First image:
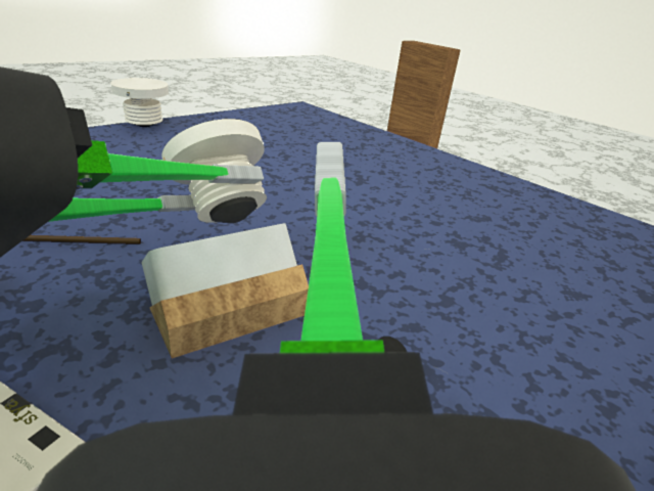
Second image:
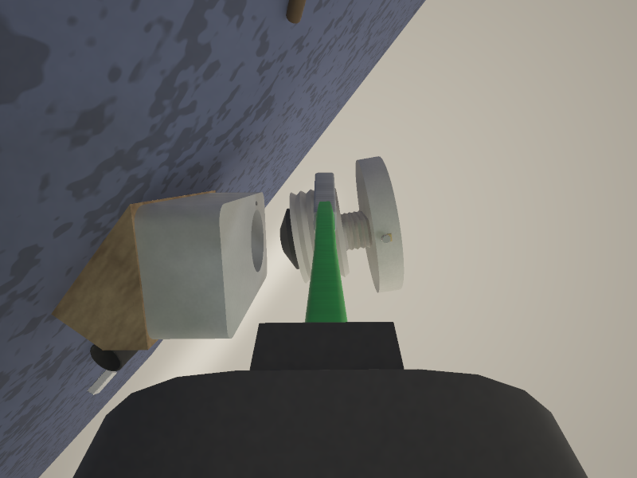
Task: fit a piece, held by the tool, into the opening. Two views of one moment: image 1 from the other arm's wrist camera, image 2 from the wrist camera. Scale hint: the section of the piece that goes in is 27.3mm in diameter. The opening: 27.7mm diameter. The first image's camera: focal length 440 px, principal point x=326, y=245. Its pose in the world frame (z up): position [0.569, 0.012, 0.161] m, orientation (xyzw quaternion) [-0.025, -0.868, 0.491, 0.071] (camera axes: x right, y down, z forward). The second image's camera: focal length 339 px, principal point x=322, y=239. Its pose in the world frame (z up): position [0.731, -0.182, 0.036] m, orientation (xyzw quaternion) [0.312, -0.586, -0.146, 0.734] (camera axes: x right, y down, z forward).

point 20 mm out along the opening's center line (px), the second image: x=302, y=240
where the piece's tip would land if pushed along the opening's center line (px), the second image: x=258, y=240
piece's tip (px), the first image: x=236, y=219
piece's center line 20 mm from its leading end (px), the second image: x=327, y=233
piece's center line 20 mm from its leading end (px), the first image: x=226, y=188
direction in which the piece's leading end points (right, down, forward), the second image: [-0.99, 0.16, 0.05]
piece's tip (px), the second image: x=282, y=240
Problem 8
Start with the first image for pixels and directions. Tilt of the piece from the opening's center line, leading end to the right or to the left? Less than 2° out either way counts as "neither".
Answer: right
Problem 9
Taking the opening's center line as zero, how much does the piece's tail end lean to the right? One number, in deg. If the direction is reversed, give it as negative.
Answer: -4
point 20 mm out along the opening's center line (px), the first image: x=232, y=204
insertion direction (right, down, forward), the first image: [0.27, 0.96, -0.07]
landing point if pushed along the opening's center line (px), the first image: x=241, y=237
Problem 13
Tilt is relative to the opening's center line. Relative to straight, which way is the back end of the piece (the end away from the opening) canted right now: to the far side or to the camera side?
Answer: Far side
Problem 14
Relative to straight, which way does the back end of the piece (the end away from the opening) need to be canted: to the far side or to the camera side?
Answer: Camera side
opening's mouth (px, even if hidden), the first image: x=241, y=237
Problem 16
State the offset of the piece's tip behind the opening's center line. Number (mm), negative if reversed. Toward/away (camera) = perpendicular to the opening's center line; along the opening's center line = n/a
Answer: 0.0
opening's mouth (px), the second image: x=257, y=240
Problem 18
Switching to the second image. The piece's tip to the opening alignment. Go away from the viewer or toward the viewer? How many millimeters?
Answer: 0.0 mm
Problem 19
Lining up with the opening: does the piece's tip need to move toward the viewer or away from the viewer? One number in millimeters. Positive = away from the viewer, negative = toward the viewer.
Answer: 0.0
